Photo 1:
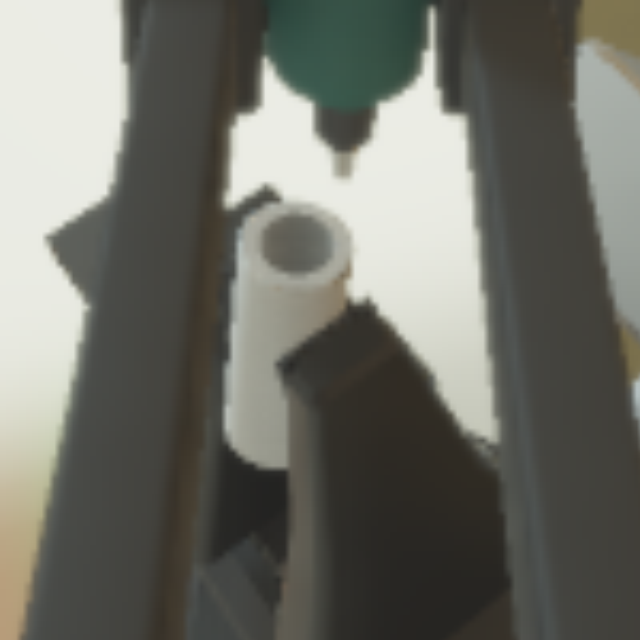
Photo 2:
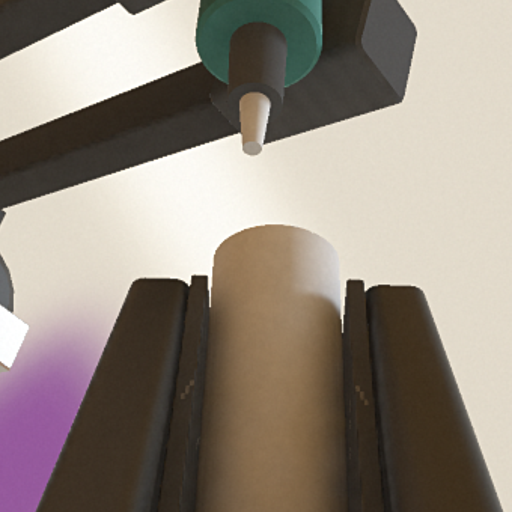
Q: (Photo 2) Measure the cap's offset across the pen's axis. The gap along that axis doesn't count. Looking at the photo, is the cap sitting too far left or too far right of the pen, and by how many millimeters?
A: Too far right, 2.6 mm
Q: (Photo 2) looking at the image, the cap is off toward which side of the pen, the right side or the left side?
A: the right side
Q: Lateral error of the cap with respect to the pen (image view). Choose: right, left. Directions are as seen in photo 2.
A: Right
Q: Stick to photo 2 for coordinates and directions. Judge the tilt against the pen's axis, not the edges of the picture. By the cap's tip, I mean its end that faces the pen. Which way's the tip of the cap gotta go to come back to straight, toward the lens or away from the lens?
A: Away
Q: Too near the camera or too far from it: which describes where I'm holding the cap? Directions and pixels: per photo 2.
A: Too far from it.
